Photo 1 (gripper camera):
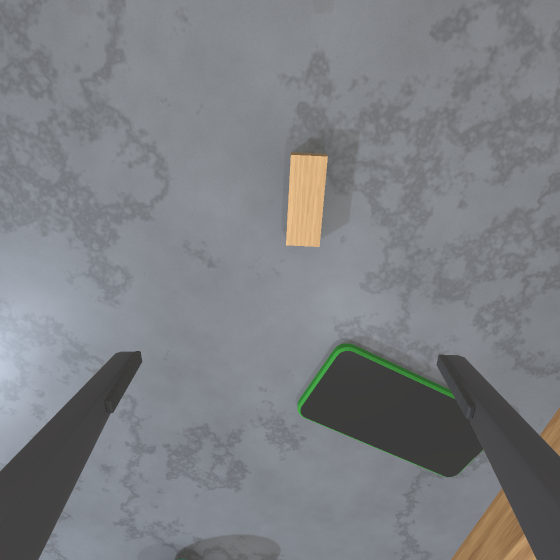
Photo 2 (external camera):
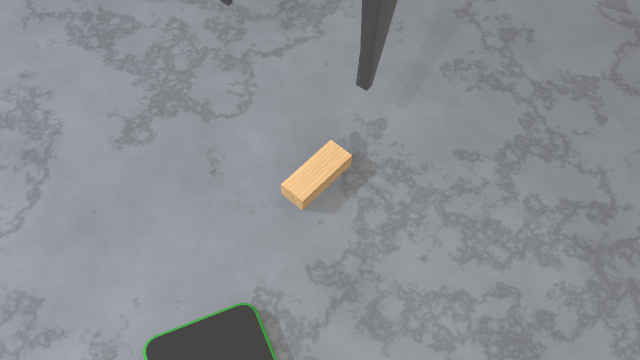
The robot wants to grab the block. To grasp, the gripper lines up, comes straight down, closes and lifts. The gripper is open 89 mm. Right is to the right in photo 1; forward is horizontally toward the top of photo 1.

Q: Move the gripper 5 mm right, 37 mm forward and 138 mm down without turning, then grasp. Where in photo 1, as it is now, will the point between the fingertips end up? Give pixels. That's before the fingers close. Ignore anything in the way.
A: (298, 165)

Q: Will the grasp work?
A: Yes

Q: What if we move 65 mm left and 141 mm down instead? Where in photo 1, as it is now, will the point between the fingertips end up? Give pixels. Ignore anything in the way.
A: (186, 224)

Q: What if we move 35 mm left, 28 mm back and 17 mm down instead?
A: (192, 391)

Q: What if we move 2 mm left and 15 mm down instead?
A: (283, 330)

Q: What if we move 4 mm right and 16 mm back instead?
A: (299, 399)

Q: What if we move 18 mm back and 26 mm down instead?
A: (288, 356)

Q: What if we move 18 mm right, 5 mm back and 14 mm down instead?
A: (341, 344)

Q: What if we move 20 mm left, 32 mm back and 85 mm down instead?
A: (251, 312)

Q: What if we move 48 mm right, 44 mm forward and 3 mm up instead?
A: (481, 220)
